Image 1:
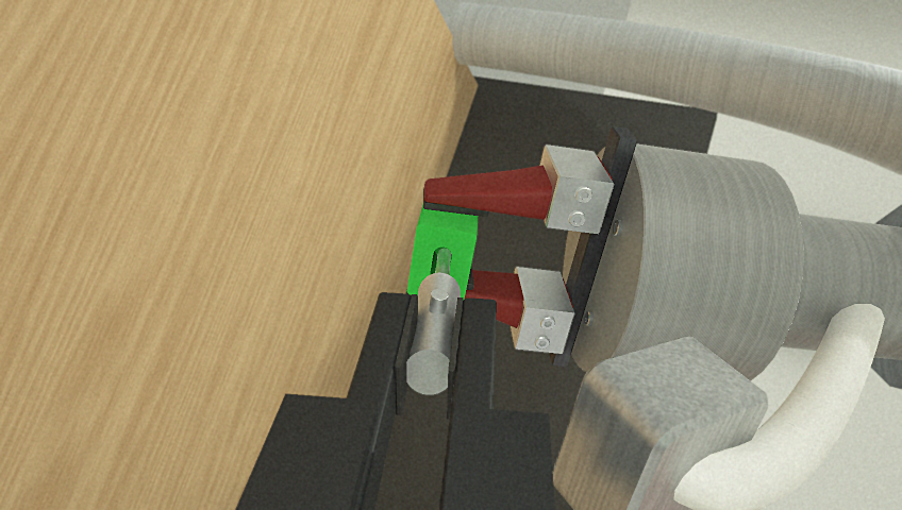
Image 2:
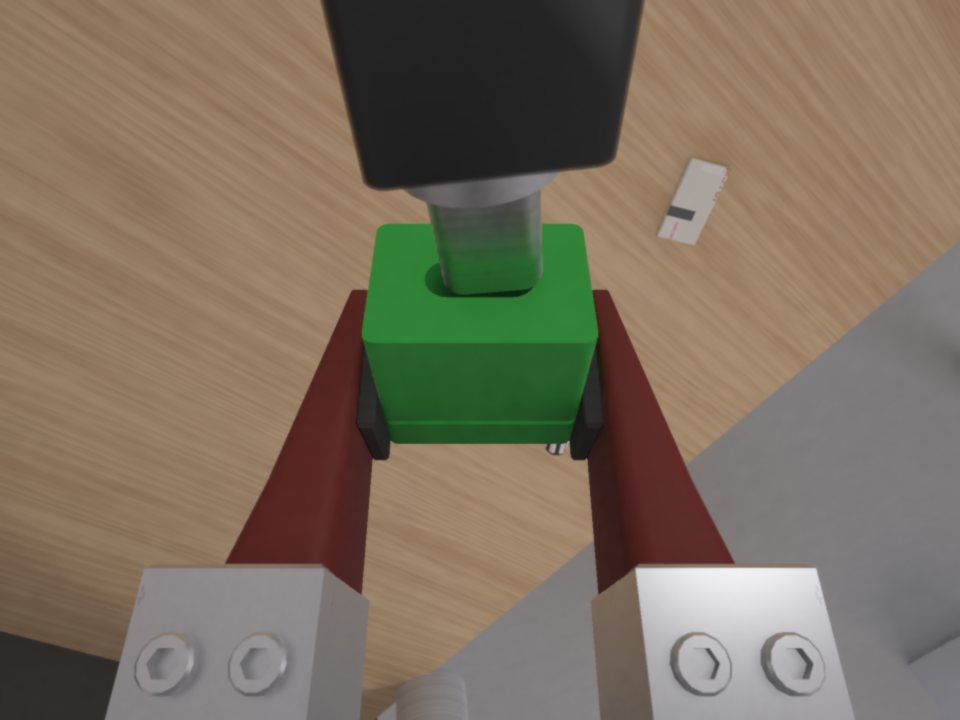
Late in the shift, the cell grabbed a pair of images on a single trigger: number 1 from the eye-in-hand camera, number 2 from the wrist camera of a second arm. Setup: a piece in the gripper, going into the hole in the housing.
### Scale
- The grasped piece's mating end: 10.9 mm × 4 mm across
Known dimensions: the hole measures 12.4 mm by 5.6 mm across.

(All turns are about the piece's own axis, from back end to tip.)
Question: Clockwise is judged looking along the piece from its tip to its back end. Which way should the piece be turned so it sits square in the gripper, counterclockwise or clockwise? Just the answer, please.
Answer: Clockwise
